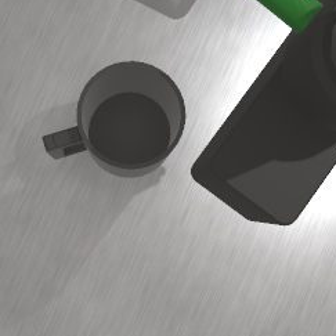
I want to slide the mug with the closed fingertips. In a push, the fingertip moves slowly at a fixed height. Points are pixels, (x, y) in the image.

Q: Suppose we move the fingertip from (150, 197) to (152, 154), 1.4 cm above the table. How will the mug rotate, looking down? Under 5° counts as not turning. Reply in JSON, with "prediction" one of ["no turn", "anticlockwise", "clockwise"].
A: {"prediction": "anticlockwise"}
